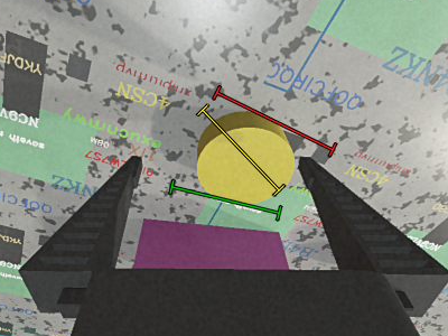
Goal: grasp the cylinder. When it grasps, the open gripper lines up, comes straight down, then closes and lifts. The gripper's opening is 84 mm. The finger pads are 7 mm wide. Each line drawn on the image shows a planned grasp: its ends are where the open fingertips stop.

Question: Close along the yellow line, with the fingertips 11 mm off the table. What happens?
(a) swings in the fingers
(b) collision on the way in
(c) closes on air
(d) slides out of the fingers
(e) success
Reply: e
